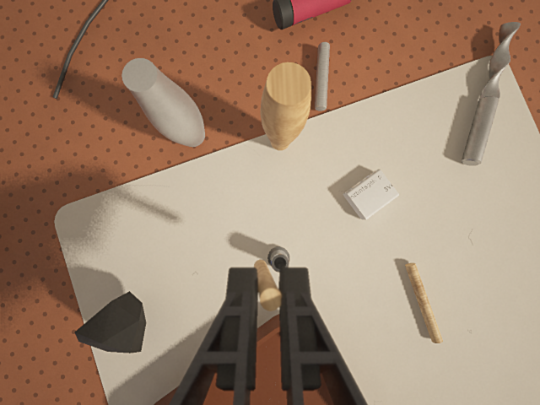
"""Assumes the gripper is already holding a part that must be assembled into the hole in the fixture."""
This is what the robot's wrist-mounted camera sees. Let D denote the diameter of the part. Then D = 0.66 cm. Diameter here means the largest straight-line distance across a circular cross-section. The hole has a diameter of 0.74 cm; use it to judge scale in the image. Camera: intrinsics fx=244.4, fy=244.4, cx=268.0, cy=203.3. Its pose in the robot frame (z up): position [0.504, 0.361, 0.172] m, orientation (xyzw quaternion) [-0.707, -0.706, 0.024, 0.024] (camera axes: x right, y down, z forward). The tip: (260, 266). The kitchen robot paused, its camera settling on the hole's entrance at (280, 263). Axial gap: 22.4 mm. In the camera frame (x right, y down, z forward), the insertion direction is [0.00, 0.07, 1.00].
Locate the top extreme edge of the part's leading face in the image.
(260, 259)
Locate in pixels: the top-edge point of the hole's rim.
(280, 256)
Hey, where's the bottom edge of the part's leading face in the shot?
(260, 272)
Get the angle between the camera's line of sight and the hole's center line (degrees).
10 deg
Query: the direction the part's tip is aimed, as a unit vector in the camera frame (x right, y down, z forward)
[-0.09, 0.06, 0.99]
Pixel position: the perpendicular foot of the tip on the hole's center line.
(282, 270)
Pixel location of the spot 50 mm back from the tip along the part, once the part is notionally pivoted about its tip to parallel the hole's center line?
(254, 296)
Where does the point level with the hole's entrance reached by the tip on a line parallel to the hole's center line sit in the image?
(261, 259)
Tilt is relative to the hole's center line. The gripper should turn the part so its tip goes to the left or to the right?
So the tip goes to the right.
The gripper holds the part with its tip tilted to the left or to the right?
The tip is tilted to the left.
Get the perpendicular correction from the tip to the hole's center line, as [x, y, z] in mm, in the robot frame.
[2.4, 11.3, 0.0]
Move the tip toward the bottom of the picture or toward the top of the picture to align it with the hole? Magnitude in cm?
Down, 0.2 cm
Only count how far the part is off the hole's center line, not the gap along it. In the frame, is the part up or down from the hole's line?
It's up from the line in the frame.
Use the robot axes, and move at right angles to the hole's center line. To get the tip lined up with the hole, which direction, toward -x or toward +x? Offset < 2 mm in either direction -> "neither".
+x
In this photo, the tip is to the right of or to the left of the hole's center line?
Left
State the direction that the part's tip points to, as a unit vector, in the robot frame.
[0.00, -0.09, -1.00]
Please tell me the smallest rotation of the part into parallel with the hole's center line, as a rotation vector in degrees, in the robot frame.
[5, 0, 0]
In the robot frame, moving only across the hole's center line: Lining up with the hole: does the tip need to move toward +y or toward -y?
+y
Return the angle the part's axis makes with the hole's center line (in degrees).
5 deg
